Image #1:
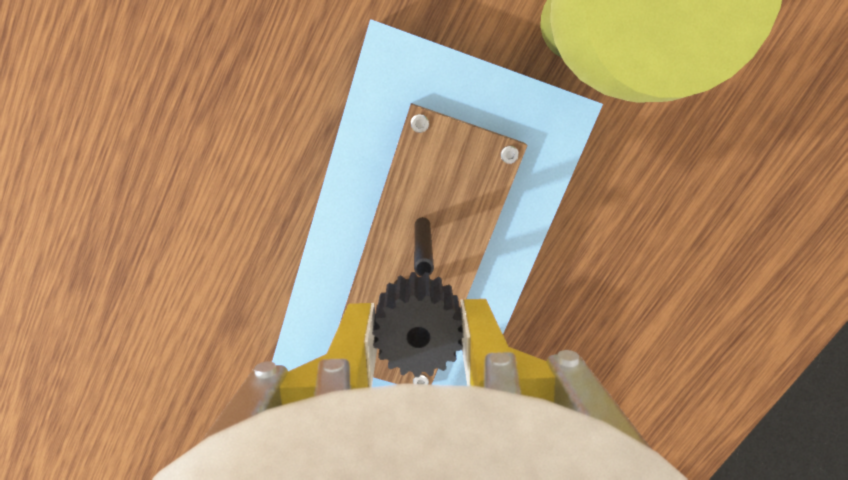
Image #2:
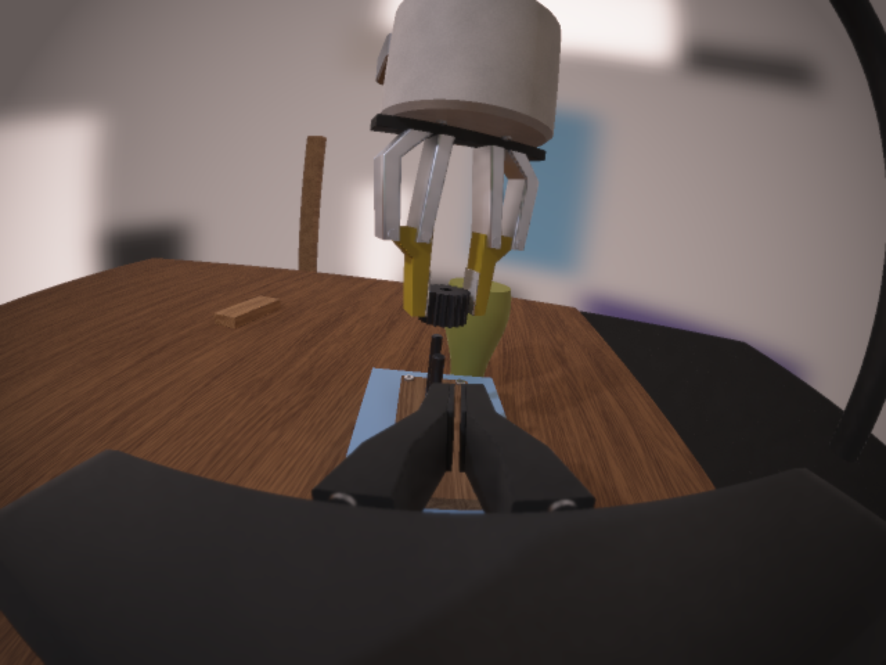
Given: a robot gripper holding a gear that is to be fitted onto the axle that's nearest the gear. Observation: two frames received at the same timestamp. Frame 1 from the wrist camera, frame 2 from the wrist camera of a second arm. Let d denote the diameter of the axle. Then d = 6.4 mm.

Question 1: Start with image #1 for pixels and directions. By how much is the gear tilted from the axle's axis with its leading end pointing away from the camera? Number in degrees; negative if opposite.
0
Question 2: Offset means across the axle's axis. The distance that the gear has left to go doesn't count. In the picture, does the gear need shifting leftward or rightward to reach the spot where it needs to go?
It needs shifting rightward.
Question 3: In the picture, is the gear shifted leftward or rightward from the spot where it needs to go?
It's shifted leftward.
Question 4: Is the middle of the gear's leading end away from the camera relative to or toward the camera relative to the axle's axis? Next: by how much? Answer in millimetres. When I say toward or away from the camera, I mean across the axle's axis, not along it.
away, 8.9 mm
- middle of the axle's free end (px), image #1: [424, 268]
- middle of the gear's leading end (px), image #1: [418, 310]
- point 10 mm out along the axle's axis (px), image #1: [424, 280]
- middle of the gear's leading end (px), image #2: [442, 320]
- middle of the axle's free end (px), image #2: [437, 335]
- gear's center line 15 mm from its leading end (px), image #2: [445, 292]
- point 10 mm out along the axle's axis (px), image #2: [439, 318]
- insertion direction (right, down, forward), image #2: [-0.11, 0.94, 0.33]
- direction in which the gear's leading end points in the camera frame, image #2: [-0.11, 0.94, 0.33]
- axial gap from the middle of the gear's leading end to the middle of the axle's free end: 11.9 mm
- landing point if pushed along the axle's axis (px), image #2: [439, 341]
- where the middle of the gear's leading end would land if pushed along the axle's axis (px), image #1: [418, 294]
